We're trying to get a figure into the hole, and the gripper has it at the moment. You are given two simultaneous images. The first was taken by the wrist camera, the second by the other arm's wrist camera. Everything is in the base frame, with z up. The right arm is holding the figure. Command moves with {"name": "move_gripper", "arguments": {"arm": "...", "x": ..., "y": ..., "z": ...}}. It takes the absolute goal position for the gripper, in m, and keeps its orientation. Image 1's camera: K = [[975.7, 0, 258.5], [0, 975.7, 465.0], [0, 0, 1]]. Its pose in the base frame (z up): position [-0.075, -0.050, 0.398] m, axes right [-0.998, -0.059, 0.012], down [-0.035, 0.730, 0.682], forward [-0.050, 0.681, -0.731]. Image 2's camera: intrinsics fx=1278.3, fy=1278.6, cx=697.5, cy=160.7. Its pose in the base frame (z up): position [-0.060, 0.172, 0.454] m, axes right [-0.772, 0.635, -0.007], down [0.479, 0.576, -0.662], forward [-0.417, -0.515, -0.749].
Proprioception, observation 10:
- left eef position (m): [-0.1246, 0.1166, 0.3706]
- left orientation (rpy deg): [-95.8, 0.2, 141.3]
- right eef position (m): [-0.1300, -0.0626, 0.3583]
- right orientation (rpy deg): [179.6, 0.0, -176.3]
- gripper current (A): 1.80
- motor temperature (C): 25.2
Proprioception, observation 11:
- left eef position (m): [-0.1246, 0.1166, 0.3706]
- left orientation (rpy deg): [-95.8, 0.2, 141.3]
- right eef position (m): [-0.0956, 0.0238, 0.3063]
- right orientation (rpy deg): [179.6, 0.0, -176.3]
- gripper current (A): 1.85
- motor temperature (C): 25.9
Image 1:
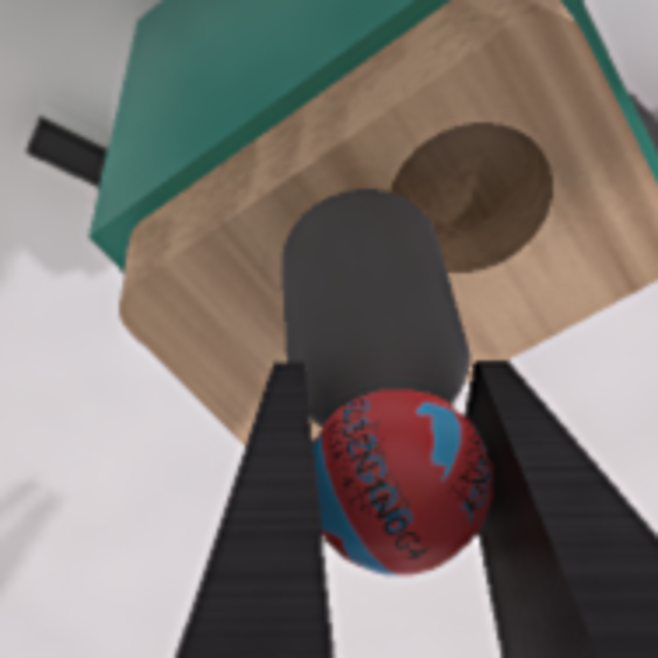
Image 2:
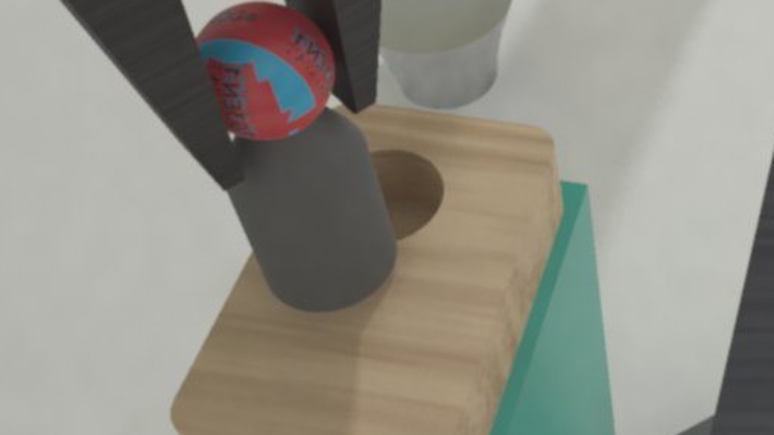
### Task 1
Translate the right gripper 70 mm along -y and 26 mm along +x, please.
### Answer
{"name": "move_gripper", "arguments": {"arm": "right", "x": -0.0696, "y": -0.0462, "z": 0.3063}}

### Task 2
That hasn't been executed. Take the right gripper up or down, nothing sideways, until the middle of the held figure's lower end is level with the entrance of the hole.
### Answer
{"name": "move_gripper", "arguments": {"arm": "right", "x": -0.0956, "y": 0.0238, "z": 0.3044}}

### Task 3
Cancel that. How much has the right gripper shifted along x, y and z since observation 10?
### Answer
[0.0344, 0.0864, -0.0520]
